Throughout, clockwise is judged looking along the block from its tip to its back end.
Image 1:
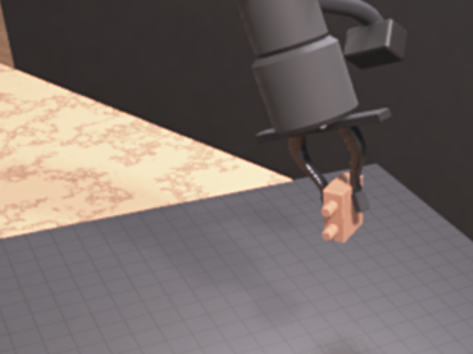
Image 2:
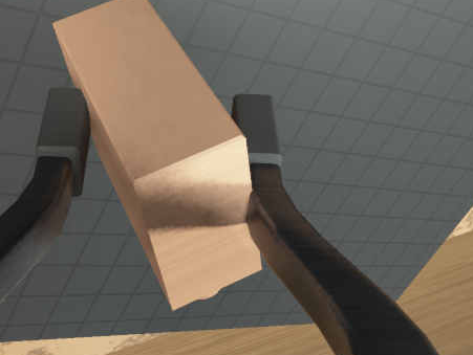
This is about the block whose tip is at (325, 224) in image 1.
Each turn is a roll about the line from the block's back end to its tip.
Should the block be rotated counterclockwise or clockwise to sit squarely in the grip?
counterclockwise
